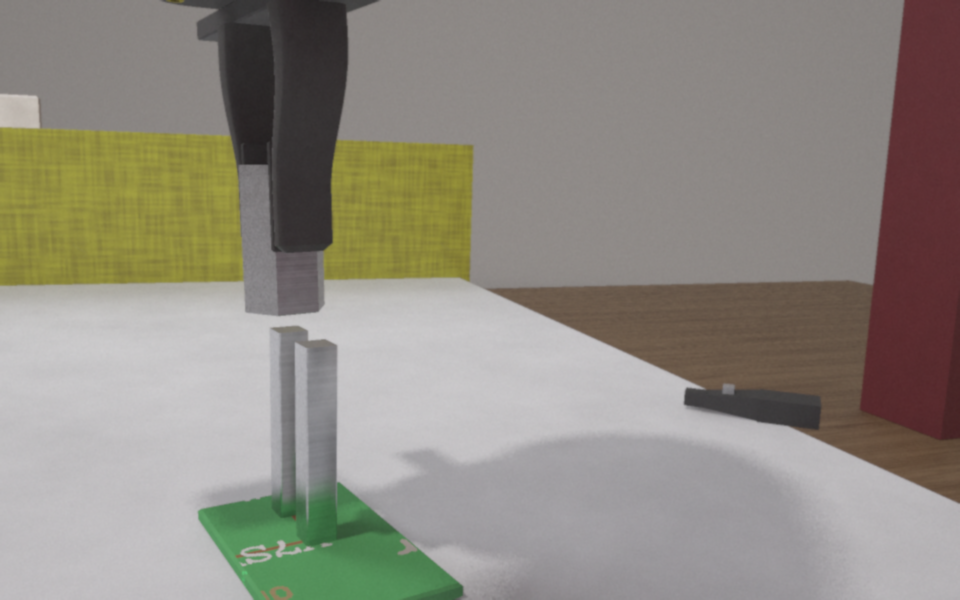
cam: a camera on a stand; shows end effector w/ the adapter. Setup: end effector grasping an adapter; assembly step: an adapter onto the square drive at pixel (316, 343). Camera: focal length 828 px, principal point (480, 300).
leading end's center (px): (286, 309)
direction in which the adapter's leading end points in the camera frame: [0.00, 0.99, 0.16]
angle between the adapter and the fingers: 0°
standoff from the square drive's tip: 10.5 mm
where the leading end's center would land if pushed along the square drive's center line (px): (286, 345)
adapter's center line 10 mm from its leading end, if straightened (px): (285, 273)
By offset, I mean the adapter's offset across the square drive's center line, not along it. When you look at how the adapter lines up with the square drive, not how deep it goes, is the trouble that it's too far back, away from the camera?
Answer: No
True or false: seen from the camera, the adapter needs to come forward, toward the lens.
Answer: False
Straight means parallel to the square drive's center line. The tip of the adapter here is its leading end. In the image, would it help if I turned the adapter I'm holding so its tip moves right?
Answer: No
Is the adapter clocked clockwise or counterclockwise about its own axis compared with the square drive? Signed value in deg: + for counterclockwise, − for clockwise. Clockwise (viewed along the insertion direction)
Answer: 0
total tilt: 2°
